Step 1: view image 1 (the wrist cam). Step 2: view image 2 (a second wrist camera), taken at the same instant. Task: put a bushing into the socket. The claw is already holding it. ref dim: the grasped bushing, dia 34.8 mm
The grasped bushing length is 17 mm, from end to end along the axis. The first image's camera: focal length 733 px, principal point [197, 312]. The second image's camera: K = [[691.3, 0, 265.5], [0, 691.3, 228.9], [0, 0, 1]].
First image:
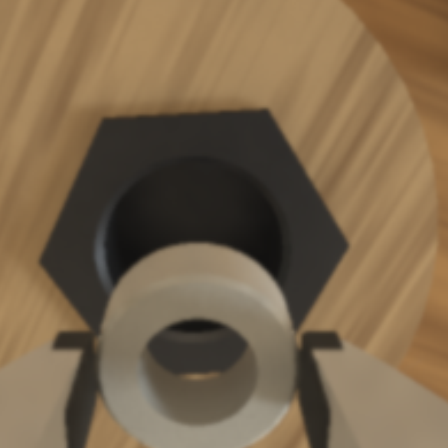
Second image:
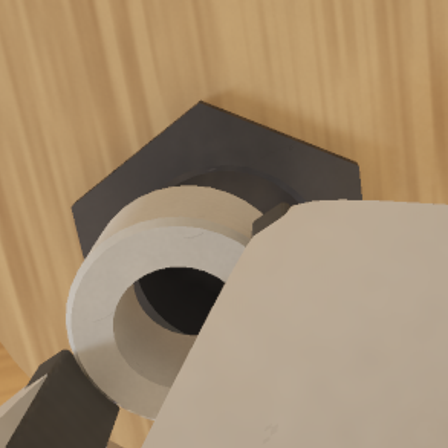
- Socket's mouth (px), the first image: [193, 254]
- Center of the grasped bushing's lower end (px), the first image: [196, 331]
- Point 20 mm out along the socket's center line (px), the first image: [192, 287]
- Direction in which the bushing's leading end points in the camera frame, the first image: [-0.01, -0.39, 0.92]
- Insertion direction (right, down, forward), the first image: [0.00, -0.39, 0.92]
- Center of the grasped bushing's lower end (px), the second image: [192, 282]
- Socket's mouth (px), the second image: [227, 264]
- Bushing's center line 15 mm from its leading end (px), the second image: [183, 322]
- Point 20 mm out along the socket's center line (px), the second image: [222, 305]
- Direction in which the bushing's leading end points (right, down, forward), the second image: [-0.01, -0.33, 0.94]
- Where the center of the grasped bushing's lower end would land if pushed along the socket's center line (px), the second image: [202, 237]
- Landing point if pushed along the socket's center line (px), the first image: [197, 287]

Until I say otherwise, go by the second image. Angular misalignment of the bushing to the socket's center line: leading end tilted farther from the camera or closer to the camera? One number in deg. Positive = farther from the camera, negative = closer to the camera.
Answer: -0.4

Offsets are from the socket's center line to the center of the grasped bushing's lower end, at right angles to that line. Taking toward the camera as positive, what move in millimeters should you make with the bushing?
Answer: -5 mm

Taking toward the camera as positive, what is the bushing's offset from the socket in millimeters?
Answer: 5 mm
